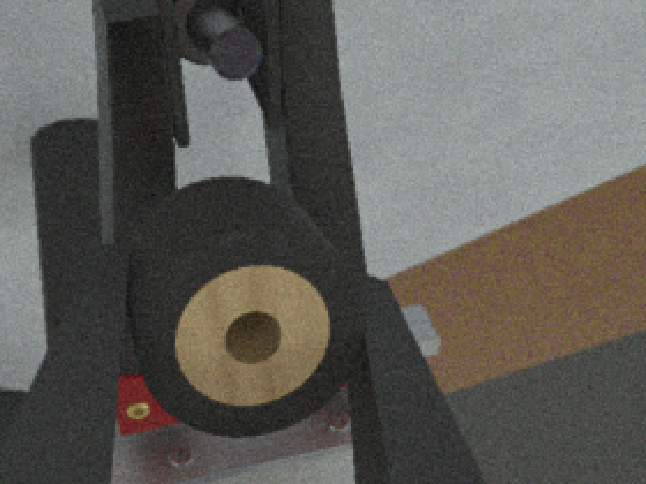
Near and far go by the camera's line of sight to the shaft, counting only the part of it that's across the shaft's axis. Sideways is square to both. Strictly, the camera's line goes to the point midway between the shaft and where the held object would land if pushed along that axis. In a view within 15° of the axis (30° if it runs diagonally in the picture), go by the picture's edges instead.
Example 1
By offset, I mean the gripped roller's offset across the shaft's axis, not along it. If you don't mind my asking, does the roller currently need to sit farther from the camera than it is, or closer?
closer
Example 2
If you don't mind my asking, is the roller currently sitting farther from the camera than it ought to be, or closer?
farther
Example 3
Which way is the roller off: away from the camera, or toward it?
away
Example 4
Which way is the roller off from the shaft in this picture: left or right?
left
